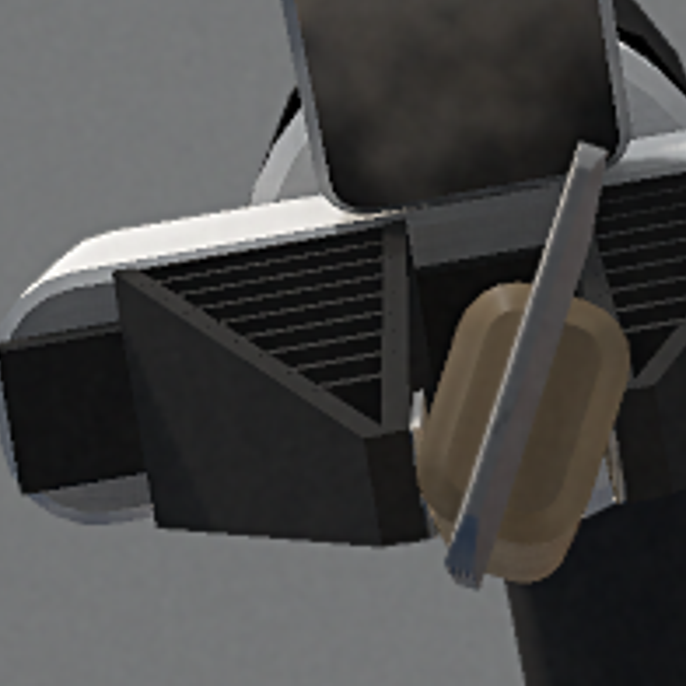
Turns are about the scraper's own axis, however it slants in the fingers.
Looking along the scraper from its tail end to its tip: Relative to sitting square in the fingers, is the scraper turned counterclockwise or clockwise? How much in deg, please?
Counterclockwise, 27.6 deg

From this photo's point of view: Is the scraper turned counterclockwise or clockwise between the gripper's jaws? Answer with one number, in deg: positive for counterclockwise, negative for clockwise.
-27.6
